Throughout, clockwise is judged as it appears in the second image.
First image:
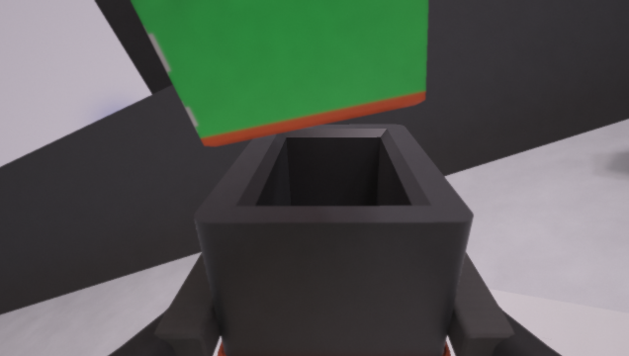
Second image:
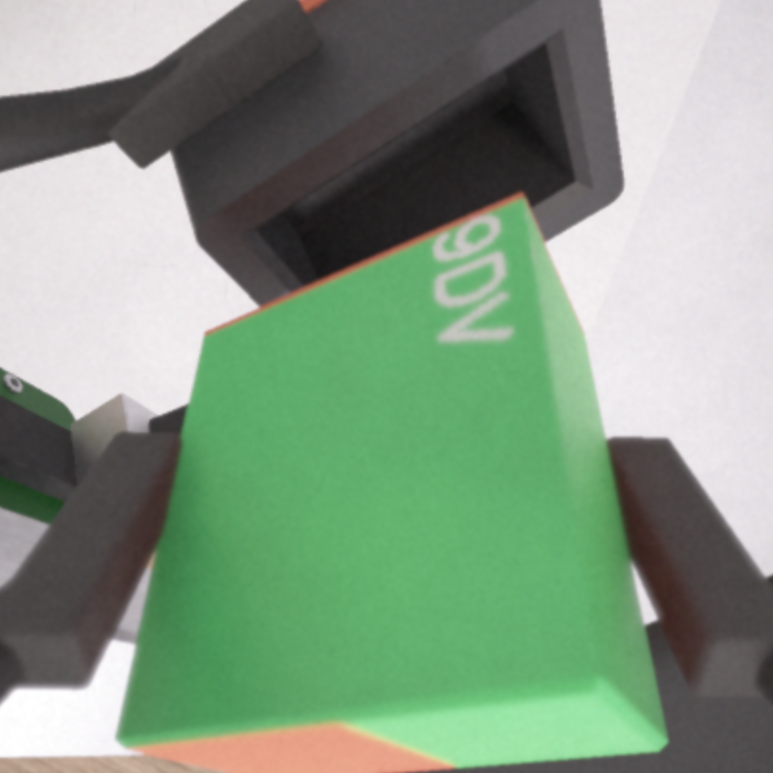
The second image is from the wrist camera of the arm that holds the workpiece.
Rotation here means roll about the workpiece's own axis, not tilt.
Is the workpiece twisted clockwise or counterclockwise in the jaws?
Counterclockwise
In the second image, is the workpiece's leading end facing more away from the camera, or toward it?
Away
